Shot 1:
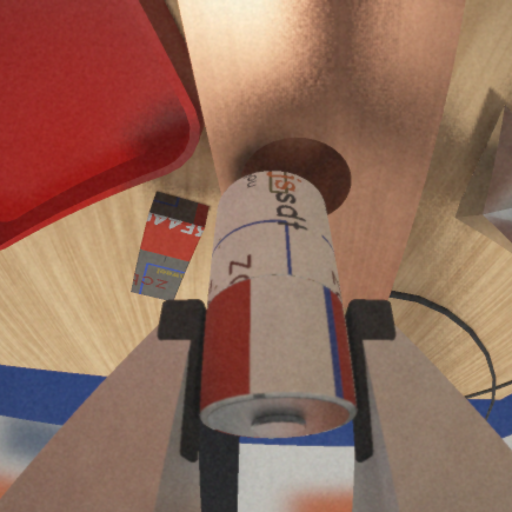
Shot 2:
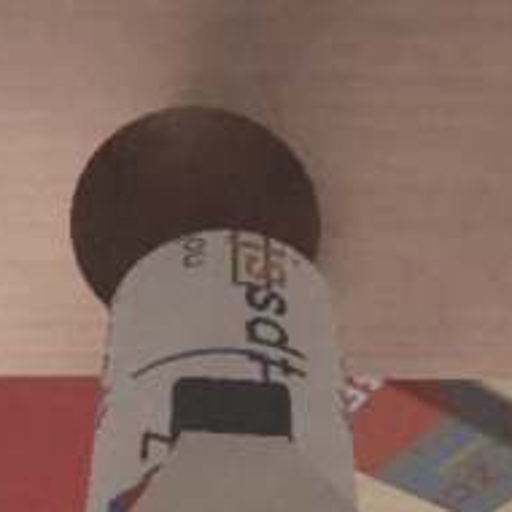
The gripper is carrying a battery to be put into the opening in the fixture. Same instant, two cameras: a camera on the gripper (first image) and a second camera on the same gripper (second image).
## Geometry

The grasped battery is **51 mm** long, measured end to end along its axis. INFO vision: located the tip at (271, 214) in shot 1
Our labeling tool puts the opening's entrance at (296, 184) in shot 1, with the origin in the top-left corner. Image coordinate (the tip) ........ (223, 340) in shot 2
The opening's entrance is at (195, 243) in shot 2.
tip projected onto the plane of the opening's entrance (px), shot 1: (271, 194)
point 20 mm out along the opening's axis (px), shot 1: (299, 240)
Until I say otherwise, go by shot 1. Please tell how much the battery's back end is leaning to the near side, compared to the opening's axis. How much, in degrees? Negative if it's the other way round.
1
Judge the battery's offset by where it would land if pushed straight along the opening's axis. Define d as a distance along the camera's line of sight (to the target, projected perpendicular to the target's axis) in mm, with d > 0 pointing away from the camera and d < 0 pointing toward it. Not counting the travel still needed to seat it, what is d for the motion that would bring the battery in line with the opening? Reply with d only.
-3.4
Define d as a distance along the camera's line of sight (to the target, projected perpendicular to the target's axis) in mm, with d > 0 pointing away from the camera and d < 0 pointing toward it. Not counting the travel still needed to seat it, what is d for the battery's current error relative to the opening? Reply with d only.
3.4
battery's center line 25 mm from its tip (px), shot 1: (274, 297)
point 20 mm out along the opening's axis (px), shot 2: (193, 379)
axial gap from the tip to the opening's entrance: 7.5 mm
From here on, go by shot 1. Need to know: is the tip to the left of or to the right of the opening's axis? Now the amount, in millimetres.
left, 6.1 mm
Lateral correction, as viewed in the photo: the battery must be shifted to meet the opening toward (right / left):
Right
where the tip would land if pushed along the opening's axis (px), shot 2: (222, 293)
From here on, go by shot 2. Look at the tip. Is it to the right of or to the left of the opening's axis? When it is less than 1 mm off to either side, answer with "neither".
right
